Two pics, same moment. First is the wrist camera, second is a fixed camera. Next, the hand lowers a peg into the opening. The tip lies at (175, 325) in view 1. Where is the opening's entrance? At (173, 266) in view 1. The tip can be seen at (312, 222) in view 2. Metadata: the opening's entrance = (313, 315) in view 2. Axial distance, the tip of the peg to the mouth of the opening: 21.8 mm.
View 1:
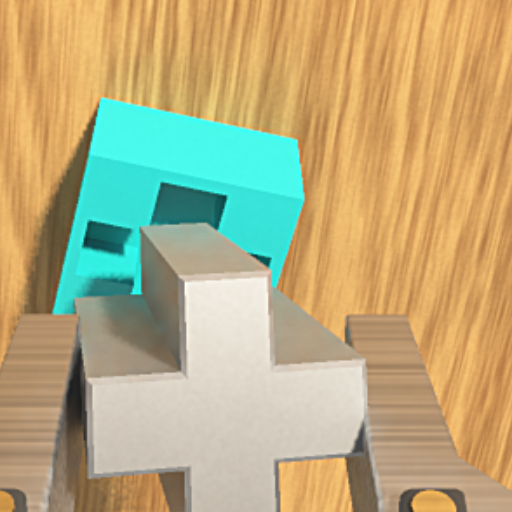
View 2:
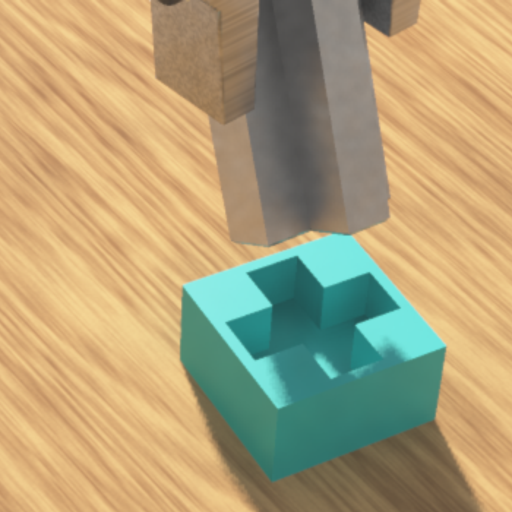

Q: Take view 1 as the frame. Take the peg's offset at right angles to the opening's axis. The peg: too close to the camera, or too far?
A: Too close
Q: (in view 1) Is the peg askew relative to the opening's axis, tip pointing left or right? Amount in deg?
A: Left, 7°
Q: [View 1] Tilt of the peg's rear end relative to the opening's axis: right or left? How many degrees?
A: Right, 7°
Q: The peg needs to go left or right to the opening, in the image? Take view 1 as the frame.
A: Left
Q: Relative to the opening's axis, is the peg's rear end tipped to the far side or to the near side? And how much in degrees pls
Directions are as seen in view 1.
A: Near side, 29°
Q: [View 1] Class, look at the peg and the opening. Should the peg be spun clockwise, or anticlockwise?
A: clockwise
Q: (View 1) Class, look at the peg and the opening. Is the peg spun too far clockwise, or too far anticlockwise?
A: anticlockwise
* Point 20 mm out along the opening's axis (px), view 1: (168, 337)
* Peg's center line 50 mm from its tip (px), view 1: (220, 401)
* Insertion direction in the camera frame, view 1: [0.01, -0.39, 0.92]
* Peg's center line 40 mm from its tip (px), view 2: (279, 21)
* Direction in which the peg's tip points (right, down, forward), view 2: [0.15, 0.93, 0.34]
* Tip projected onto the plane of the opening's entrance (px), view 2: (304, 302)
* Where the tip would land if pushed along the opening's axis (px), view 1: (180, 248)
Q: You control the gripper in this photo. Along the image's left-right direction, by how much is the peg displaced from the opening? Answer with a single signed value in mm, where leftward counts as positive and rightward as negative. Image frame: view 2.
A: +2 mm
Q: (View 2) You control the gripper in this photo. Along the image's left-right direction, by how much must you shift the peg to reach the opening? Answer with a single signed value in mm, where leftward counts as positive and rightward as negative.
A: -2 mm
